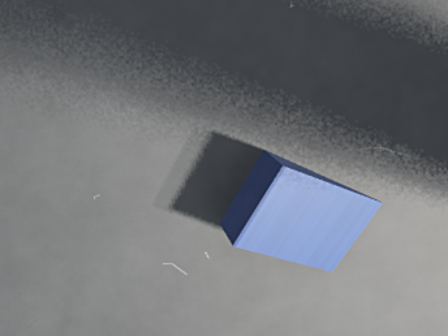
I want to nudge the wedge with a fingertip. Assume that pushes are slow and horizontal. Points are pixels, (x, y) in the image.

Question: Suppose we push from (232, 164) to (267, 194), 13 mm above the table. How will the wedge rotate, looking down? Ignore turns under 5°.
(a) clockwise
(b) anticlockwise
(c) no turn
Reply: c
